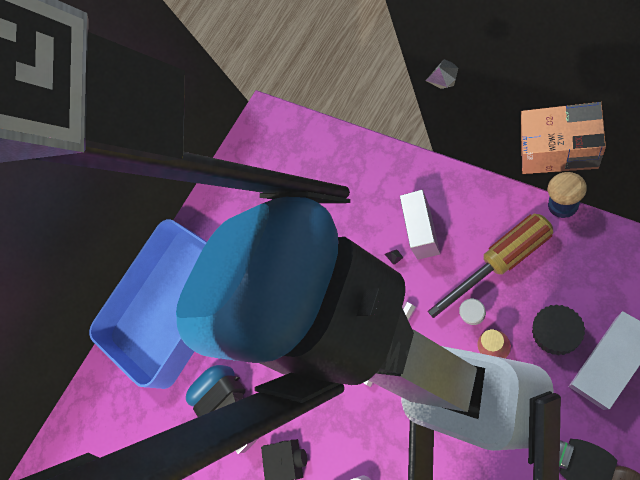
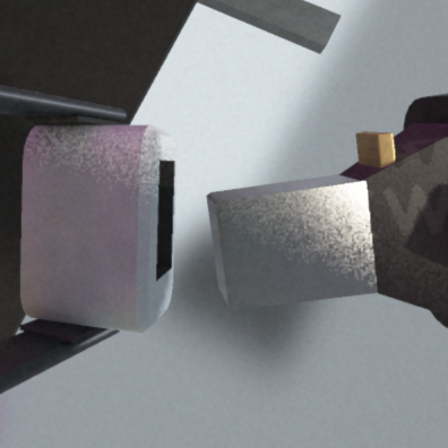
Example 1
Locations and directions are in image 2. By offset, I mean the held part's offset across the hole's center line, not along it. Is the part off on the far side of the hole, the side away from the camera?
Yes
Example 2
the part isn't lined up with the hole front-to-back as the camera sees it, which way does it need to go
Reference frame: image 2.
forward, toward the camera
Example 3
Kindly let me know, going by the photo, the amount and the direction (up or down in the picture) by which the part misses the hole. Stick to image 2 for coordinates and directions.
Down, 6.1 mm
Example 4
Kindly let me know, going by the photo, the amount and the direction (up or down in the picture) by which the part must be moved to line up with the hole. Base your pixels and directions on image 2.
Up, 6.1 mm
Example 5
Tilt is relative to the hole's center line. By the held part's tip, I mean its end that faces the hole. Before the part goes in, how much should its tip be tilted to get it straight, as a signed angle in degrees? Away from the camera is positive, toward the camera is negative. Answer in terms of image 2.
+14.1°
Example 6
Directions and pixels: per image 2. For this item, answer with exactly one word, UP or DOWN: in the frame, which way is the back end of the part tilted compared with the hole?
UP
